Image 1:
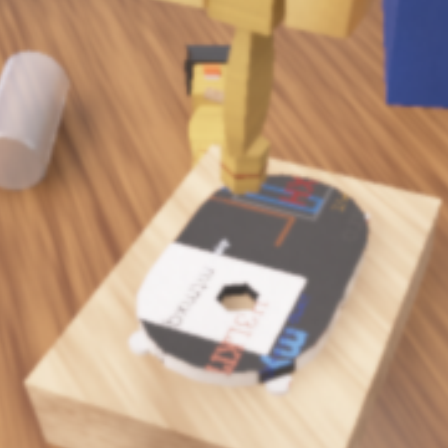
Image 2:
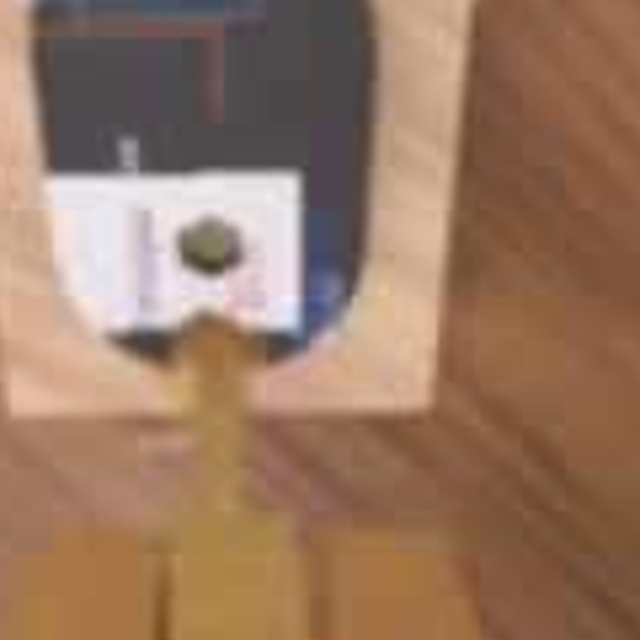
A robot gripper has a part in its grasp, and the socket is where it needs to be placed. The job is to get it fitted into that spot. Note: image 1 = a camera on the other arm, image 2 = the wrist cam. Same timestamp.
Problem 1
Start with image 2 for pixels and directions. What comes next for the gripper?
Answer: Tilt the part's back end 5° left, pivoting on its tip. Move the part 0.0042 m to the far side. Then push it straight in.

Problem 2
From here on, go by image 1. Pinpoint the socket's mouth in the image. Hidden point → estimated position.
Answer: (237, 296)

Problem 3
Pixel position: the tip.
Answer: (243, 181)

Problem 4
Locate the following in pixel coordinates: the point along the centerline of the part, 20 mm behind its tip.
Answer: (249, 84)

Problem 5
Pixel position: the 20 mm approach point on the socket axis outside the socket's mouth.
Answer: (234, 221)

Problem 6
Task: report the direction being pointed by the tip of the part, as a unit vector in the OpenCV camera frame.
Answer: [-0.13, 0.66, 0.74]

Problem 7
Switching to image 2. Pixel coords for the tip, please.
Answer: (205, 339)

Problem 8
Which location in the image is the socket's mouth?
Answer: (210, 247)

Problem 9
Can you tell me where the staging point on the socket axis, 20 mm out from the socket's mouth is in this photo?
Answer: (205, 337)

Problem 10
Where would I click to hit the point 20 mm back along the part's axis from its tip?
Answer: (217, 464)

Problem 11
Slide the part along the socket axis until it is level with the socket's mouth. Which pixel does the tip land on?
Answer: (211, 218)

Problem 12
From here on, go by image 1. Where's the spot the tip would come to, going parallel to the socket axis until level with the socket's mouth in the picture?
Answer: (246, 284)
